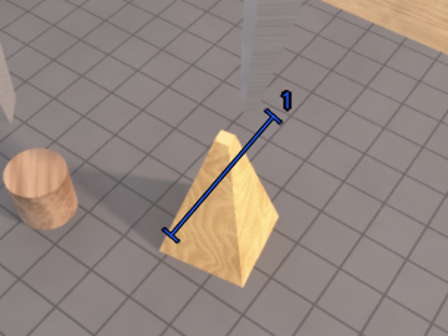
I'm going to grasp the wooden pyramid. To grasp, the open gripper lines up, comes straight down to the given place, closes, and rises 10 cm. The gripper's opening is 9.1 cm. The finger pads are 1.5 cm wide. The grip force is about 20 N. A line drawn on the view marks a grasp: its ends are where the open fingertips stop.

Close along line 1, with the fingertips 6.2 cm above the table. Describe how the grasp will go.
It's held firmly, and lifts cleanly.
